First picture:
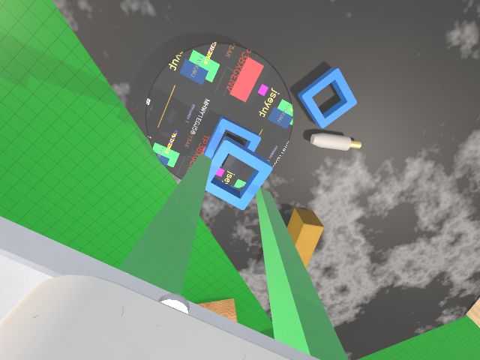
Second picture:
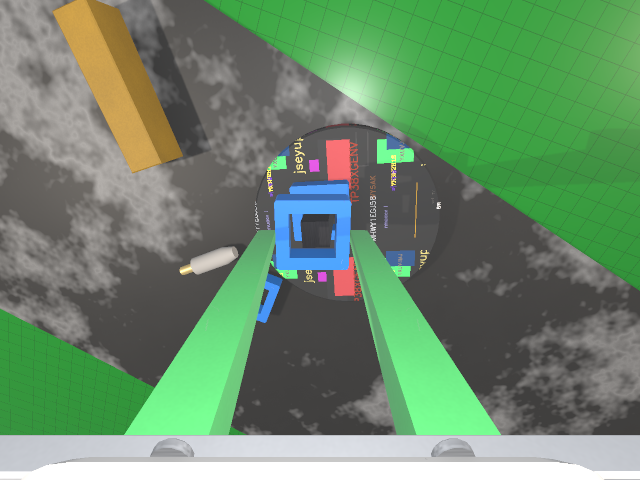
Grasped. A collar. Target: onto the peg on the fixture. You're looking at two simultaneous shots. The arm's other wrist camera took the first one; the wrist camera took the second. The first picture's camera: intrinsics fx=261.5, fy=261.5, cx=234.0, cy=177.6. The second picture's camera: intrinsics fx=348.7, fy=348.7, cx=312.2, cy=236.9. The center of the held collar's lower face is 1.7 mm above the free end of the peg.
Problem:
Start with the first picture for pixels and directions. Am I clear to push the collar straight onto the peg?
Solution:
Not yet. Tilt the collar's back end 4 degrees right and 4 degrees away from the camera, pivoting on its leading end. Turn it 4 degrees counterclockwise, as seen from its back end. Move the collar 3.3 mm toward the camera. Then guide it straight on.

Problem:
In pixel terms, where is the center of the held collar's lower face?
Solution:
(234,170)

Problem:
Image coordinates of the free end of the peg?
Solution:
(236,163)

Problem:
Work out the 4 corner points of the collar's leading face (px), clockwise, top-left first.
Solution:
(225,134), (271,162), (242,203), (199,178)

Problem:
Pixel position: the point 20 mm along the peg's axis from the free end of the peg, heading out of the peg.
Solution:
(240,177)

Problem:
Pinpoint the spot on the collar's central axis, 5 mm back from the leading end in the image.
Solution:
(234,173)

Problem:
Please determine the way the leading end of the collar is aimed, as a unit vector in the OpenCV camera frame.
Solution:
[0.00, -0.36, 0.93]

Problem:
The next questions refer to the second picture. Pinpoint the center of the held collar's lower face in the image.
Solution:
(312,228)

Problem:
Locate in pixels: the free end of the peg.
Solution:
(315,234)

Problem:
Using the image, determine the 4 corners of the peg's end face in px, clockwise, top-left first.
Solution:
(300,222), (328,221), (329,247), (302,248)

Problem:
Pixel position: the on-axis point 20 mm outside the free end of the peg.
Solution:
(310,253)

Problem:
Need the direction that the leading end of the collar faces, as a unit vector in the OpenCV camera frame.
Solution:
[0.00, -0.36, 0.93]

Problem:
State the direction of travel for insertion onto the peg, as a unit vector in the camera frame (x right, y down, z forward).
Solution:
[0.10, -0.37, 0.92]

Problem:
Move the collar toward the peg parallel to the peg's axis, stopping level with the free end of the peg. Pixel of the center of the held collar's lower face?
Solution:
(313,226)

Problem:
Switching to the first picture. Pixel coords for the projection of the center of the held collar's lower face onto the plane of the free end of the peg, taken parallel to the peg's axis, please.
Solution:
(234,169)

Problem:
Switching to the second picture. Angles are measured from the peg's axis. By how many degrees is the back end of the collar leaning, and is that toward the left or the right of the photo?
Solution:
5°, toward the right.

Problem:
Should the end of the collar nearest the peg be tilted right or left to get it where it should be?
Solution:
right
